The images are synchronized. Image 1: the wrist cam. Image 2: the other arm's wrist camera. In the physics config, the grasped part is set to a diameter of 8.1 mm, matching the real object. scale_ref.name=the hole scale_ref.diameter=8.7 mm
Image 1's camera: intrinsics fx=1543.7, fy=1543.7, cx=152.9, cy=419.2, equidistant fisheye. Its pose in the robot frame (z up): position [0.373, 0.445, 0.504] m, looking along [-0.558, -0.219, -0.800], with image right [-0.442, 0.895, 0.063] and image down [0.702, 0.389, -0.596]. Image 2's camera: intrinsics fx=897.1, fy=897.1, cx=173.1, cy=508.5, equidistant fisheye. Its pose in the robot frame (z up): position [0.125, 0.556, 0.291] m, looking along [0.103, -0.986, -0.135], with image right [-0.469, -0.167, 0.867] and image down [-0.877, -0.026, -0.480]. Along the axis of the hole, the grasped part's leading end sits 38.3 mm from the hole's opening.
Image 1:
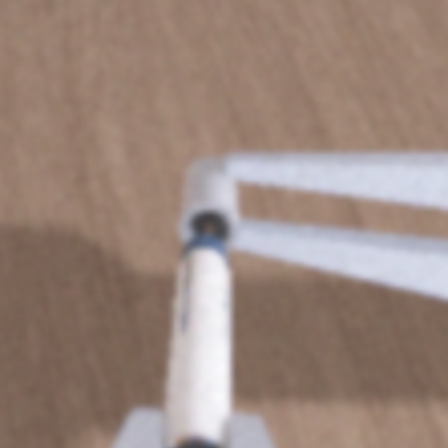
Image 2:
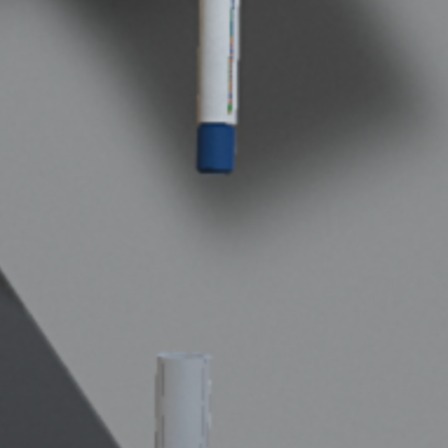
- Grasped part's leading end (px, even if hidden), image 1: (203, 255)
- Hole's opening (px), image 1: (208, 230)
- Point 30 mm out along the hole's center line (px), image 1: (207, 272)
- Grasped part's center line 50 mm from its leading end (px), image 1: (199, 349)
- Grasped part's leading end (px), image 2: (215, 174)
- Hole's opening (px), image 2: (184, 355)
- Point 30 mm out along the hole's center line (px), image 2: (188, 213)
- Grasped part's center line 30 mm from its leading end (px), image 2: (218, 36)
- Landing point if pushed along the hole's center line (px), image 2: (209, 355)
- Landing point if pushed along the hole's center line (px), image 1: (206, 203)
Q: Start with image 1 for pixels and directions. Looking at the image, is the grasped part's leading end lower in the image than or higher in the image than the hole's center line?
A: Higher
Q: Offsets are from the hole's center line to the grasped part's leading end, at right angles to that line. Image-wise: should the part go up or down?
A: Down
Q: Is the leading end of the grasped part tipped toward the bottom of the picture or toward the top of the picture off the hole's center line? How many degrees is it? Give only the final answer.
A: 0 degrees
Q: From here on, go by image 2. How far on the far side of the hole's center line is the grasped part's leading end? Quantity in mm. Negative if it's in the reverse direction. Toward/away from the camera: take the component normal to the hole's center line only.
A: 1.3
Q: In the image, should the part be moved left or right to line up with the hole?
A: Left
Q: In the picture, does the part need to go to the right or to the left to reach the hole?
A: It needs to go to the left.
